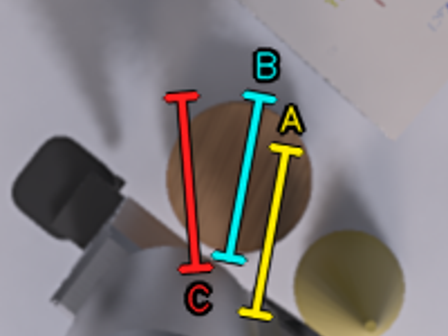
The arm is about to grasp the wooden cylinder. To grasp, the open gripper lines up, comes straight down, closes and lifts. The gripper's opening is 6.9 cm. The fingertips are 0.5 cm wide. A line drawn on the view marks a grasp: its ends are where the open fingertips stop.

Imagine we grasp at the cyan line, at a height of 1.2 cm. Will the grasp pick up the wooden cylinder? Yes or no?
Yes
